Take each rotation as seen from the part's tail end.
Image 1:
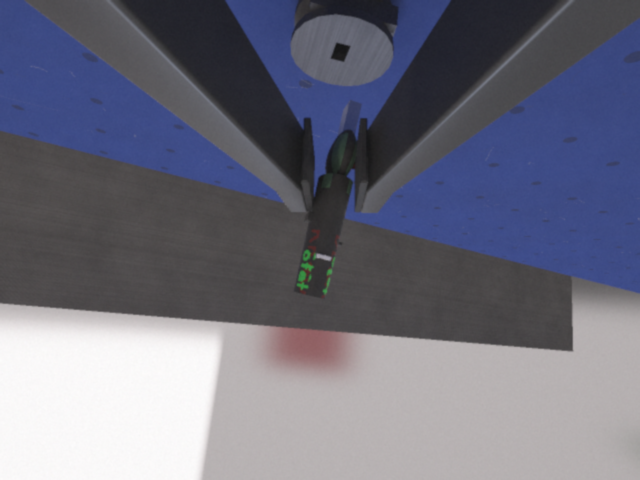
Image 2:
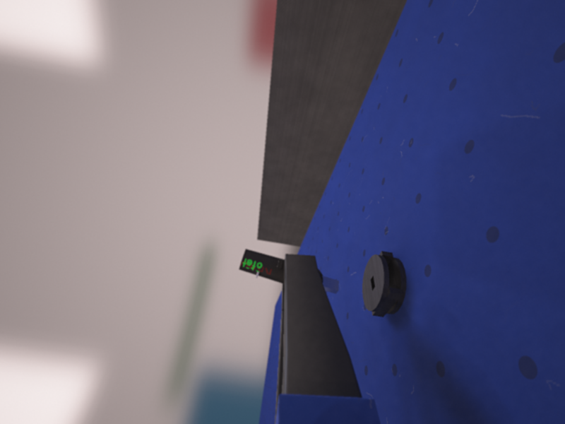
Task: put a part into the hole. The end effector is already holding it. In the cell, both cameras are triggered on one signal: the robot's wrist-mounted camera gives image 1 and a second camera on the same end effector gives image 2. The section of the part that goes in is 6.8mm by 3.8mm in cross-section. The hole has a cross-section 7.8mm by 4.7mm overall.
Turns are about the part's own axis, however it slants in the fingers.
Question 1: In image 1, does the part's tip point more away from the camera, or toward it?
Away
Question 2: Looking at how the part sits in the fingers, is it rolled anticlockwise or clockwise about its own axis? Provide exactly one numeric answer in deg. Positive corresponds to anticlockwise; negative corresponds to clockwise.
-15
